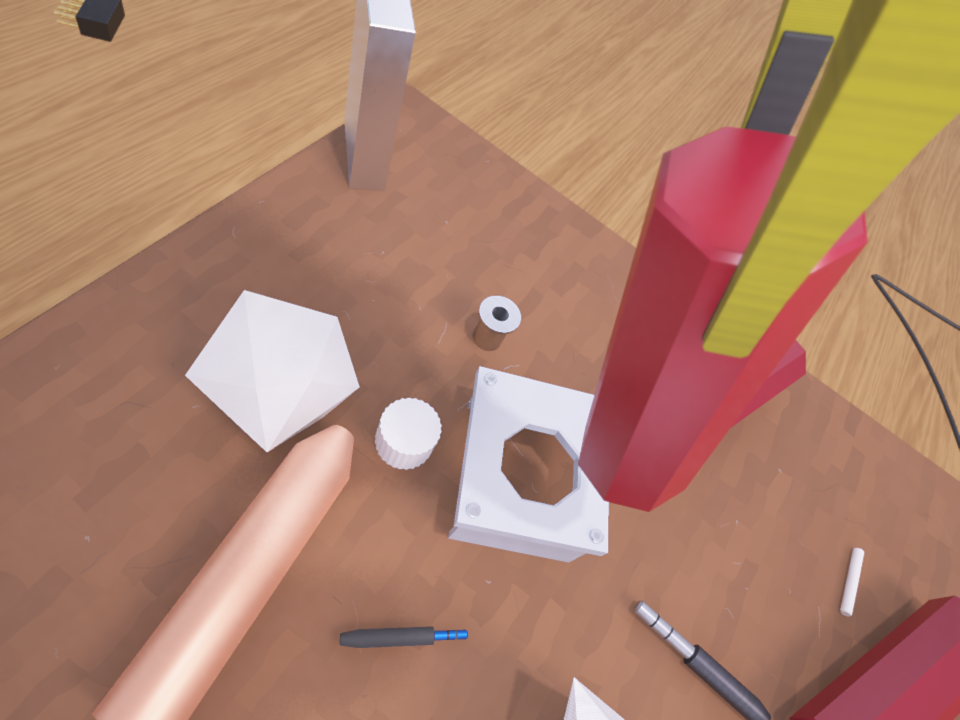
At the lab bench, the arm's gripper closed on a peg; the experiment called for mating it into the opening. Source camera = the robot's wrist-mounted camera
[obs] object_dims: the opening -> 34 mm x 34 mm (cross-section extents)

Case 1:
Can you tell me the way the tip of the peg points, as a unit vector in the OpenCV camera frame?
[0.02, 0.54, 0.84]
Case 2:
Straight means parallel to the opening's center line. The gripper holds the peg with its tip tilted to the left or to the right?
The tip is tilted to the right.
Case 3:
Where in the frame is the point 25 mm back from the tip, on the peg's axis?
(649, 423)
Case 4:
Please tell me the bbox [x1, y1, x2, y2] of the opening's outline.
[502, 423, 579, 503]
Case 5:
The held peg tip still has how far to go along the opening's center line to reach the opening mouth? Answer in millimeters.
62.0 mm
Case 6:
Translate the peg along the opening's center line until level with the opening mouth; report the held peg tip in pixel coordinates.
(559, 511)
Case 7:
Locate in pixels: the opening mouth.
(541, 462)
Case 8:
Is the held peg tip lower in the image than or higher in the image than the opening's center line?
lower
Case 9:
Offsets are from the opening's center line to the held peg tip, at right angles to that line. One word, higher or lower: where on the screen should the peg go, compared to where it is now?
higher
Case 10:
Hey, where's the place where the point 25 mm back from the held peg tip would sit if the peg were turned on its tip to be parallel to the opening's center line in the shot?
(674, 428)
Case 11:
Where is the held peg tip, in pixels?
(632, 458)
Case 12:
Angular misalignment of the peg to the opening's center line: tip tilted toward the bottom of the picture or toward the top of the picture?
down
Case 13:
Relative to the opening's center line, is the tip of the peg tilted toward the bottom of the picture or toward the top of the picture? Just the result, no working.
down
